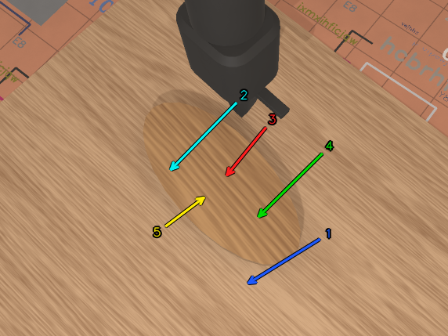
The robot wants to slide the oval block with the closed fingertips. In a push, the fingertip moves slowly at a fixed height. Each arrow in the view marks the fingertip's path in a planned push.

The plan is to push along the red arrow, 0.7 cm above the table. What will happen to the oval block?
It slides along with almost no turn.
